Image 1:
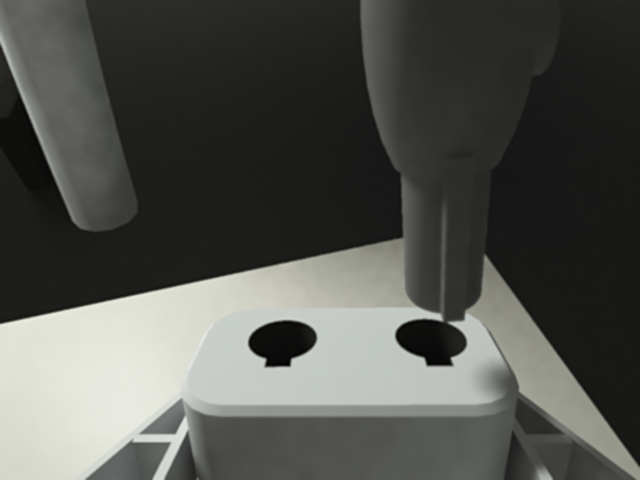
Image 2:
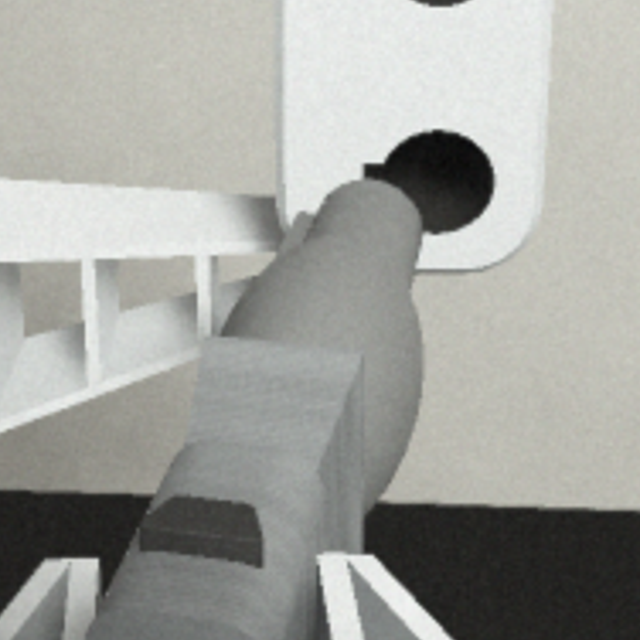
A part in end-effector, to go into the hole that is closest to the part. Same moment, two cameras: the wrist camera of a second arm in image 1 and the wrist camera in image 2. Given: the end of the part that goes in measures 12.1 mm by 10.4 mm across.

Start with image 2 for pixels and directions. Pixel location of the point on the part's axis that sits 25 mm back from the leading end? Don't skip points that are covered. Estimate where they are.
(333, 330)

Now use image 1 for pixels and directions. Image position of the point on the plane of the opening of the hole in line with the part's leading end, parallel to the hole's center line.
(436, 365)

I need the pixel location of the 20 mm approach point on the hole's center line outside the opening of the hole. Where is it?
(438, 226)

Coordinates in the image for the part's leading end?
(442, 291)

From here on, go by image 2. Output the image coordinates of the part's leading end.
(368, 228)

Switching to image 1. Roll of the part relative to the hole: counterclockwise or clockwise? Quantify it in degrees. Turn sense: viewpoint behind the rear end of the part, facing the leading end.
0 deg

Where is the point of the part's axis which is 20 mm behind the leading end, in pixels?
(445, 157)

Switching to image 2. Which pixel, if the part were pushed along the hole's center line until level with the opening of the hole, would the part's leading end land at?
(364, 177)

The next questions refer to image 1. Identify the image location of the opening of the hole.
(430, 337)

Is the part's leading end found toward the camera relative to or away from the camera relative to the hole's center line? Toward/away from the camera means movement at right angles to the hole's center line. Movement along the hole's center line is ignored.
toward

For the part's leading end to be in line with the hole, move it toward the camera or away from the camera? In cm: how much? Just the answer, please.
0.74 cm away

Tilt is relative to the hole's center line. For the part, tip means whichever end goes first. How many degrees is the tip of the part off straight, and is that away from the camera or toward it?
10°, away from the camera

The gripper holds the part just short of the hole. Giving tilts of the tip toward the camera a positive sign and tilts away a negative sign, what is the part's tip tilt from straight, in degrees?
-10°

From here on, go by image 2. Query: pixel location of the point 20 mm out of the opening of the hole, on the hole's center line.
(454, 267)

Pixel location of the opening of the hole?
(436, 182)

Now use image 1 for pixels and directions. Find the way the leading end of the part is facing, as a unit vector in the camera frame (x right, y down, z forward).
[0.12, 0.85, 0.50]
